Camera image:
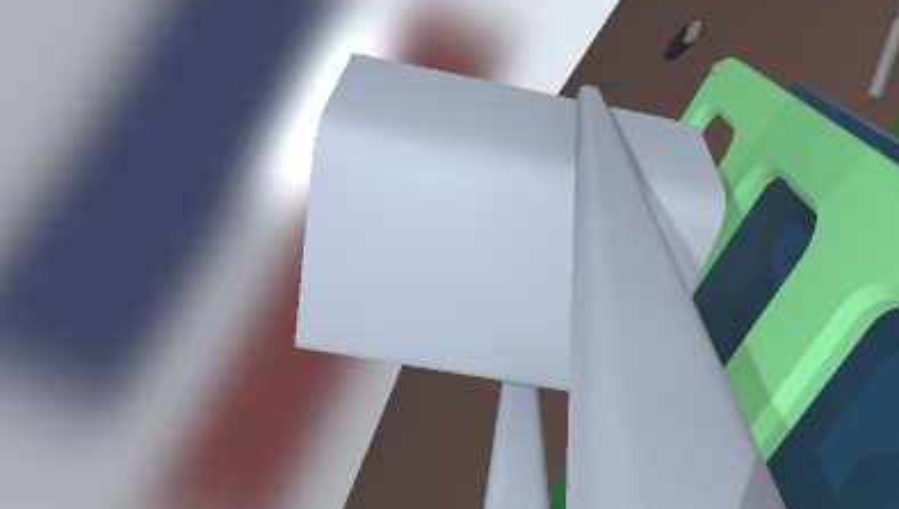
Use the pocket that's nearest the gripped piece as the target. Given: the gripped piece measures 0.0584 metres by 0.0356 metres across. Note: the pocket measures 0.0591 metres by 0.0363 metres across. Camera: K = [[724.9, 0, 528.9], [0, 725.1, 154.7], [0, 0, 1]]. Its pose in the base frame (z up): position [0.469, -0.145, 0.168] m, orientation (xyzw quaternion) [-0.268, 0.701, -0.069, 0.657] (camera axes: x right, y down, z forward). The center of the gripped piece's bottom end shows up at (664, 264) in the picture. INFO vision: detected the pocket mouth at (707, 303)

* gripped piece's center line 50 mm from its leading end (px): (443, 223)
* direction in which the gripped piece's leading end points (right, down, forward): [0.97, 0.19, 0.12]
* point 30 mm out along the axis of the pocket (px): (583, 241)
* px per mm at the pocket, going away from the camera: 2.1
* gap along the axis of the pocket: 8.6 mm
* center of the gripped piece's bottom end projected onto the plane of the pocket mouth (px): (697, 280)
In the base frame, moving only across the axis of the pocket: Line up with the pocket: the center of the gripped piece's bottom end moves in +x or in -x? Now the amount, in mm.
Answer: -x, 10.3 mm
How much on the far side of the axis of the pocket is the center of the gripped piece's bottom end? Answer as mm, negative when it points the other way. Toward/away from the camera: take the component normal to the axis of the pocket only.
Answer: 9.7
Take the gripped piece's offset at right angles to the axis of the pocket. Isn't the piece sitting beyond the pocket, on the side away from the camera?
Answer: Yes
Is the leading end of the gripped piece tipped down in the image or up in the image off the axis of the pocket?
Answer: up
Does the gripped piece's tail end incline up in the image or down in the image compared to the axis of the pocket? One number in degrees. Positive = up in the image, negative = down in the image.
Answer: -15
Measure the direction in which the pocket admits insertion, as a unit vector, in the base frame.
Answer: [0.00, 0.00, -1.00]
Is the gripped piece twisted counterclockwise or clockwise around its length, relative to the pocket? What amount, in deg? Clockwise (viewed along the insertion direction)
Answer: clockwise, 13 degrees
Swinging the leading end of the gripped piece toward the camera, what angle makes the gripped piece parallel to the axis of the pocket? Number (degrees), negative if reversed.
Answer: -1
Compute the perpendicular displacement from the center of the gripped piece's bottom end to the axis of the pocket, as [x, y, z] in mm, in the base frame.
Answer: [-10.3, 0.2, 0.0]
